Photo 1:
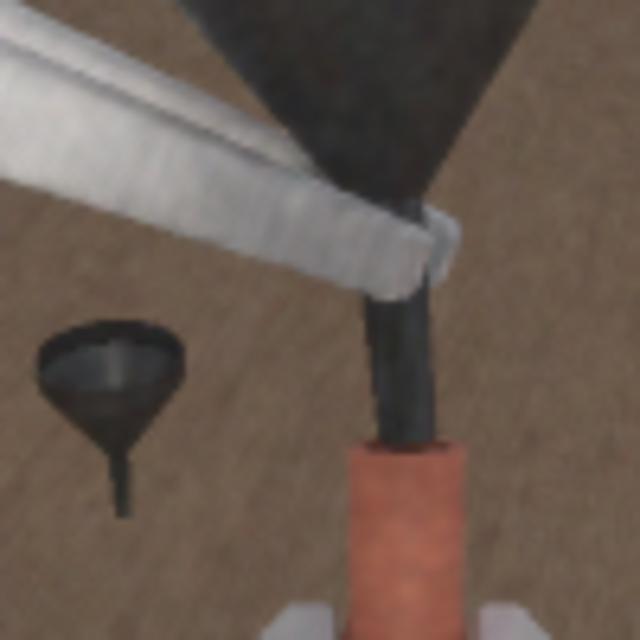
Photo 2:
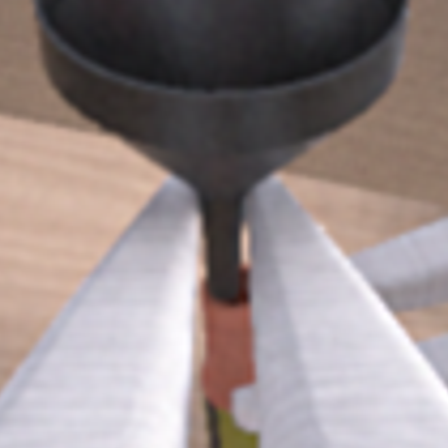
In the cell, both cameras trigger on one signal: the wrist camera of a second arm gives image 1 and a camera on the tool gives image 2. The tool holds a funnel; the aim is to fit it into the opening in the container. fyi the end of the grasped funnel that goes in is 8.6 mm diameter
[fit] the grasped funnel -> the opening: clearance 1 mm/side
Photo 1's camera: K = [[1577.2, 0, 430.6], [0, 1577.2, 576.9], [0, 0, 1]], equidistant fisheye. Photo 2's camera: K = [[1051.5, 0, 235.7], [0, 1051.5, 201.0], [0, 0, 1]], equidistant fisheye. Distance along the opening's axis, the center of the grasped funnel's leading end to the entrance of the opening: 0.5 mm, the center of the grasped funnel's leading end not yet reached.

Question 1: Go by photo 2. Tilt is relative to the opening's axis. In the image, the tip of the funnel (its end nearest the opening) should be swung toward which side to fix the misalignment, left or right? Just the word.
right

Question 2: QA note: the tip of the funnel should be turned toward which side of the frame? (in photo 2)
Right

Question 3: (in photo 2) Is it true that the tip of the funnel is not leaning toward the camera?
Yes

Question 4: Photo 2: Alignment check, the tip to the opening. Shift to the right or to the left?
right

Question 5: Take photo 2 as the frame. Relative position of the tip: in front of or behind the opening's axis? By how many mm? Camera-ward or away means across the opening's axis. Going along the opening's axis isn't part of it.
0 mm
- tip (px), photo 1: (407, 437)
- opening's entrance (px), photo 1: (406, 445)
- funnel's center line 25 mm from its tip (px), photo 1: (388, 223)
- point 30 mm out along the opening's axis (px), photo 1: (408, 182)
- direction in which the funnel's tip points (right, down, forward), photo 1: [0.09, 0.96, 0.27]
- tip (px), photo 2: (223, 286)
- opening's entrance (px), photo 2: (234, 286)
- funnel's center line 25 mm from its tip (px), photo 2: (222, 195)
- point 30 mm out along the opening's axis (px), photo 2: (227, 165)
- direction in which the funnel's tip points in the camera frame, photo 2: [-0.01, 0.70, 0.72]
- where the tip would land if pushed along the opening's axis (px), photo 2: (223, 288)
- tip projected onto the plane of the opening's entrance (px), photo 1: (407, 441)
